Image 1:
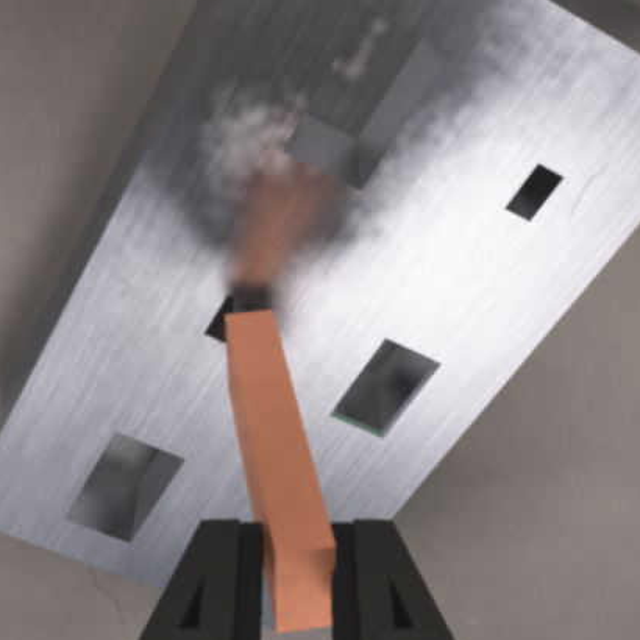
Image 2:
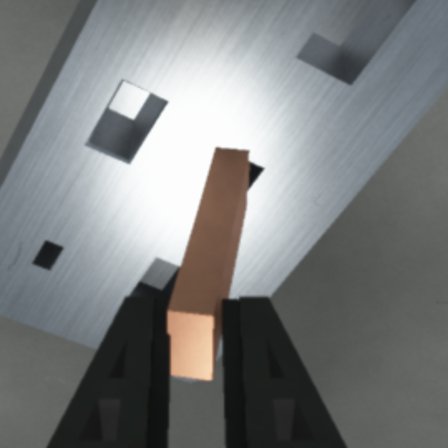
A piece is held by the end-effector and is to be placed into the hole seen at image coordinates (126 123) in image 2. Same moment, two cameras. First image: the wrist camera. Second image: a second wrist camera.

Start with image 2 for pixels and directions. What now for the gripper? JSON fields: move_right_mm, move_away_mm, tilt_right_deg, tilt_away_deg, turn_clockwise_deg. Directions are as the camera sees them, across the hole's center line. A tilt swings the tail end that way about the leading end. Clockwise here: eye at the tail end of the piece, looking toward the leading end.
{"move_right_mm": -17.6, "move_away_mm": -8.0, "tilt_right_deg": 10, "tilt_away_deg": 1, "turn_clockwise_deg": 29}
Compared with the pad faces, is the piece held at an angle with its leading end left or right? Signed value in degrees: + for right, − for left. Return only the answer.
10
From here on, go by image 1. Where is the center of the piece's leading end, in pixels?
(249,350)
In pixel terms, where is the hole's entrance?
(384,389)
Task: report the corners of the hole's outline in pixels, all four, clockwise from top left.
(387,342), (436,364), (381,434), (334,413)
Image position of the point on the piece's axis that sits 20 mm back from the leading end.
(275,459)
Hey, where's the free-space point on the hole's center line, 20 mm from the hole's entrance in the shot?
(394,495)
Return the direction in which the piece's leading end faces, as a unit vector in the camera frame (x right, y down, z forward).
[-0.17, -0.62, 0.76]
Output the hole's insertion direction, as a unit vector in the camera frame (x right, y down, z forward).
[0.00, -0.61, 0.79]
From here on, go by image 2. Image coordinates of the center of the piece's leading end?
(231,177)
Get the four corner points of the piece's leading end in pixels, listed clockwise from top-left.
(214,145), (250,149), (247,207), (213,203)
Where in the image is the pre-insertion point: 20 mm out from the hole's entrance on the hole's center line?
(117,199)
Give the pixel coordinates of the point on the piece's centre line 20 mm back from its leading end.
(212,253)
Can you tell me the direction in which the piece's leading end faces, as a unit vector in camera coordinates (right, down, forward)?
[0.17, -0.58, 0.80]
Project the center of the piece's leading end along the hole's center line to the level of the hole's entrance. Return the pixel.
(230,166)
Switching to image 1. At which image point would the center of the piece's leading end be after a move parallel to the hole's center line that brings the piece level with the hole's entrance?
(250,336)
